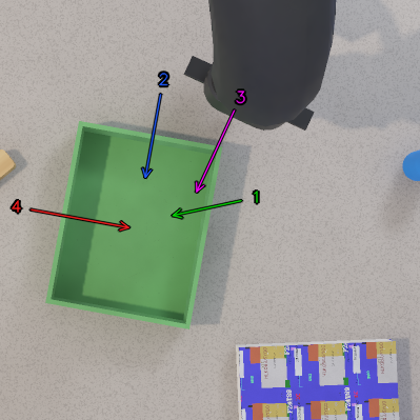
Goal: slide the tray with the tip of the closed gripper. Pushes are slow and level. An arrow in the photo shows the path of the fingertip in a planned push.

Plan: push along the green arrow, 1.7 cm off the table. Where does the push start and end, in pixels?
From (241, 200) to (172, 215)

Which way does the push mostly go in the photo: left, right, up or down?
left

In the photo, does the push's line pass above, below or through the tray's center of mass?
Through it

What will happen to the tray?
It slides along with almost no turn.
